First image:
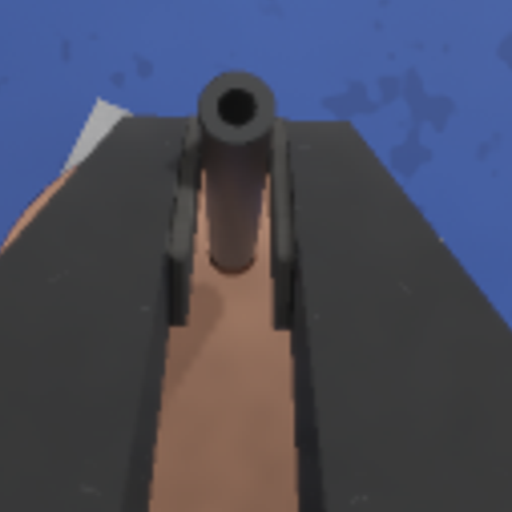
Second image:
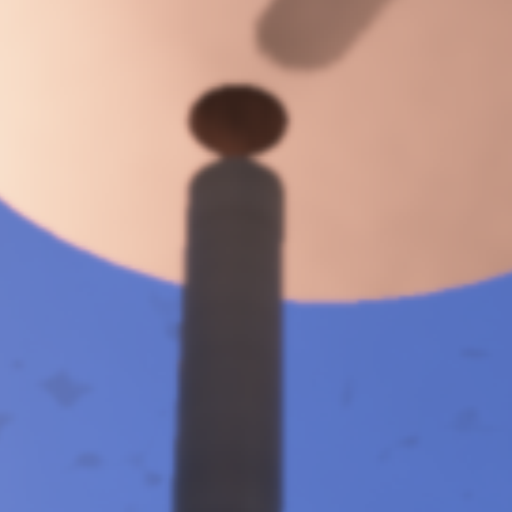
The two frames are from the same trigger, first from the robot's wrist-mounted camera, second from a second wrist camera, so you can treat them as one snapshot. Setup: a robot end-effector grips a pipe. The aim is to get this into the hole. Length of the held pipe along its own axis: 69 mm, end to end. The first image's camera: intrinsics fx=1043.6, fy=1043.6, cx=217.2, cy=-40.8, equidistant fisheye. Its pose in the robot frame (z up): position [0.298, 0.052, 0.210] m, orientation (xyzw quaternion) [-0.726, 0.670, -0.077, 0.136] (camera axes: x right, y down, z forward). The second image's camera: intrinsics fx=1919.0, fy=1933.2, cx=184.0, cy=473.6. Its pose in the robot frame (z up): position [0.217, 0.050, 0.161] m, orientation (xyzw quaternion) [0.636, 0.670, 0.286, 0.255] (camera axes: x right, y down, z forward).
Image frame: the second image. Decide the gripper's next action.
It's lined up and straight, so guide it straight in.
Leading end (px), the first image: [232, 245]
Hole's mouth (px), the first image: [232, 252]
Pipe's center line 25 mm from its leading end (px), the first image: [233, 211]
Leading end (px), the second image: [235, 192]
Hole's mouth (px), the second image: [237, 121]
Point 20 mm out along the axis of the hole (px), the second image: [232, 322]
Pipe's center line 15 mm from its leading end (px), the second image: [231, 350]
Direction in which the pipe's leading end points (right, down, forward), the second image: [0.04, -0.81, 0.59]
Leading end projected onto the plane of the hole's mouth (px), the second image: [237, 119]
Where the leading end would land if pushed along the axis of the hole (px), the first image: [232, 254]
